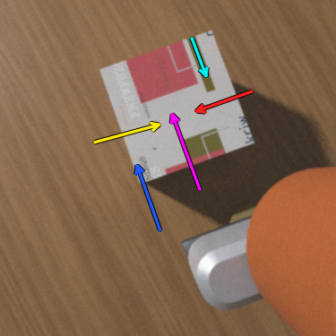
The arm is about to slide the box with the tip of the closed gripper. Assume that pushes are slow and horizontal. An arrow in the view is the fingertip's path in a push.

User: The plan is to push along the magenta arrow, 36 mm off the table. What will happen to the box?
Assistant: It slides along with almost no turn.
